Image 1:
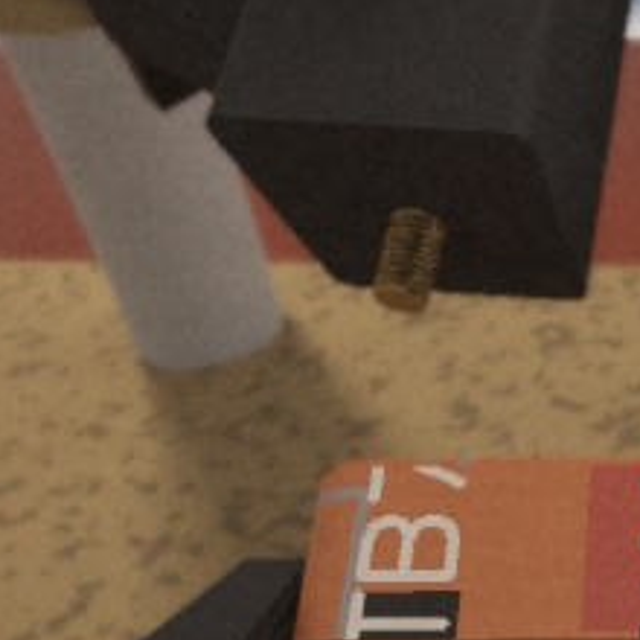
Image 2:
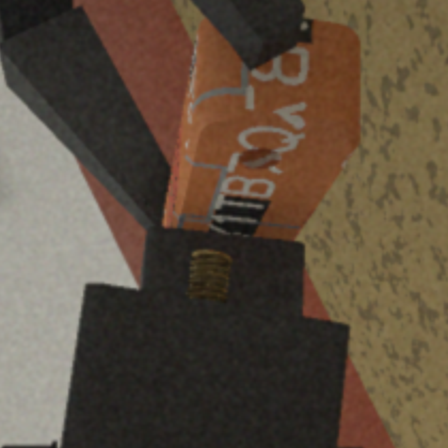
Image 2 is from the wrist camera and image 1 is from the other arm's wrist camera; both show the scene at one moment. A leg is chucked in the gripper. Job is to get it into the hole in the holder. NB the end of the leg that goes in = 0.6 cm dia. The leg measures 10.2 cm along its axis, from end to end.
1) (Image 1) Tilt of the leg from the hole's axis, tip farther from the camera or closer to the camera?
farther
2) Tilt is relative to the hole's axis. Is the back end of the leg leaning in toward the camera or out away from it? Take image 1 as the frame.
toward
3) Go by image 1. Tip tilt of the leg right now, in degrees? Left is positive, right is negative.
+4°
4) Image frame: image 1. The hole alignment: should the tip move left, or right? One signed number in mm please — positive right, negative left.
8.4
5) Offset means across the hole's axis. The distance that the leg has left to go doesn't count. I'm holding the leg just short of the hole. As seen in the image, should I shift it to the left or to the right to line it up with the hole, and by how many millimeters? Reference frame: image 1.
To the right, 8.4 mm
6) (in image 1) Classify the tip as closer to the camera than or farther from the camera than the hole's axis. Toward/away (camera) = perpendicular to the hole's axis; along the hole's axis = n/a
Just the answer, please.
closer
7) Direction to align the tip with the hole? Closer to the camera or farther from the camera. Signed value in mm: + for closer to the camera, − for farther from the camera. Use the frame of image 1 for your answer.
-5.2
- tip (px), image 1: (399, 302)
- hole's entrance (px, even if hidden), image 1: (455, 496)
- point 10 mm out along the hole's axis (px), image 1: (465, 412)
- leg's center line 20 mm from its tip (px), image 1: (436, 150)
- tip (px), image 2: (212, 256)
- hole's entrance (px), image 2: (260, 159)
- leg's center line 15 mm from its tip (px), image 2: (198, 358)
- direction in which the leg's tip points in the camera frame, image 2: [0.12, -0.98, 0.13]
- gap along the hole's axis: 19.7 mm
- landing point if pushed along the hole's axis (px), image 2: (218, 133)
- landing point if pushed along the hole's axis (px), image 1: (372, 469)
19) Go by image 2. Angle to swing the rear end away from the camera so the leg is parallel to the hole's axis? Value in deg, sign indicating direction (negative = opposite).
-5
